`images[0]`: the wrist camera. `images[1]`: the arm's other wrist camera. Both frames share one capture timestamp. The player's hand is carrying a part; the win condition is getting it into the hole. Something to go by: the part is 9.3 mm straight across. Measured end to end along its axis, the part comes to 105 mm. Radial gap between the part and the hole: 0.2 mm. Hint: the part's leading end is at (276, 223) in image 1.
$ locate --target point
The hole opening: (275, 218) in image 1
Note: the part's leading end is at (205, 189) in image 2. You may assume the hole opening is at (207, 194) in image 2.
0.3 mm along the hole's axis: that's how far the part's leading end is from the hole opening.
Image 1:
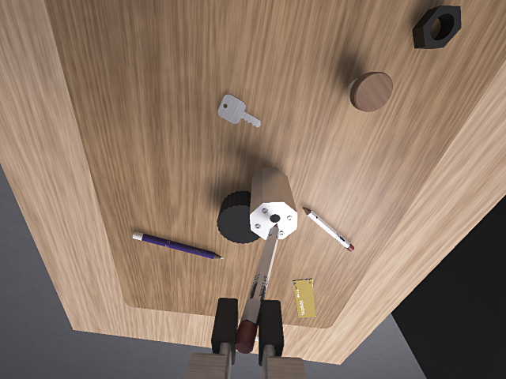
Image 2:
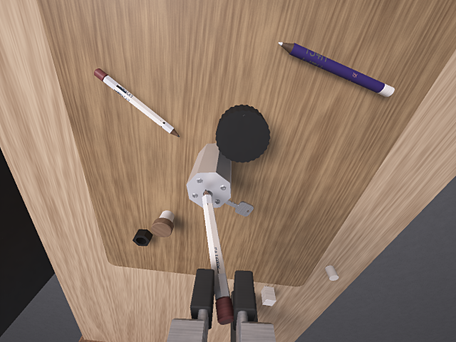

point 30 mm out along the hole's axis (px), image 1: (277, 242)
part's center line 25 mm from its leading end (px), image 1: (272, 240)
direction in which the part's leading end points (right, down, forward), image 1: [0.25, -0.39, 0.89]
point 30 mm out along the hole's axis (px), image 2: (203, 216)
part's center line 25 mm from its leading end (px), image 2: (208, 208)
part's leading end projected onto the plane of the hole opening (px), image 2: (205, 189)
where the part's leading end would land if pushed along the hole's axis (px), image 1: (276, 223)
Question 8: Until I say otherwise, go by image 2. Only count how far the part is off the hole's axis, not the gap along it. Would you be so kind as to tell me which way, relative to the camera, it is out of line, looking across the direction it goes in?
Toward the camera
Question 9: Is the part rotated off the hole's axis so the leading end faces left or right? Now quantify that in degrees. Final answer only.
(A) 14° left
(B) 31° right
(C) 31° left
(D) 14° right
A
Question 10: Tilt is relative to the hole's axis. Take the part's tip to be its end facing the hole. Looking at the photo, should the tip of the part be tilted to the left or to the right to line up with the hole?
To the right.
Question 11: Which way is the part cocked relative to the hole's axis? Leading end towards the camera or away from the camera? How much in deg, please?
3° towards
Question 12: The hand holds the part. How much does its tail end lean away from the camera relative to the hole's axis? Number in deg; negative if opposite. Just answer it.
3
